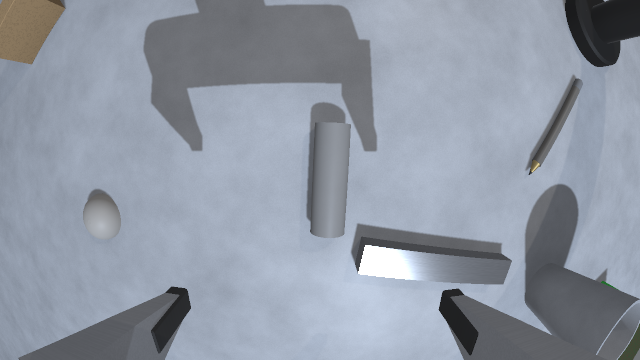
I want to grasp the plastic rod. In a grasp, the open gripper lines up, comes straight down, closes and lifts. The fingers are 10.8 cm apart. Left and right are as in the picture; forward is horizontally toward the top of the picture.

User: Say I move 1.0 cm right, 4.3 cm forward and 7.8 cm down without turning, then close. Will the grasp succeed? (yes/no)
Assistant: no

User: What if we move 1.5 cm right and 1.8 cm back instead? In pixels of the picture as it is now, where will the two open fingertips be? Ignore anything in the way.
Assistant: (228, 334) and (461, 327)

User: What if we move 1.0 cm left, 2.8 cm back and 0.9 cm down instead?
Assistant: (188, 332) and (404, 338)

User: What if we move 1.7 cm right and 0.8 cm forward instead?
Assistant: (222, 286) and (475, 281)

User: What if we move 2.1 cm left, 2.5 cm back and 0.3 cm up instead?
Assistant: (159, 337) and (388, 351)

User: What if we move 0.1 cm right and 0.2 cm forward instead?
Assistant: (190, 296) and (441, 297)

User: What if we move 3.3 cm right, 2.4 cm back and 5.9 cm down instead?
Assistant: (281, 285) and (444, 279)

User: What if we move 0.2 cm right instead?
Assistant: (193, 299) and (443, 300)

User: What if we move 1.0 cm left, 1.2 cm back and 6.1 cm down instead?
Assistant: (216, 264) and (385, 267)
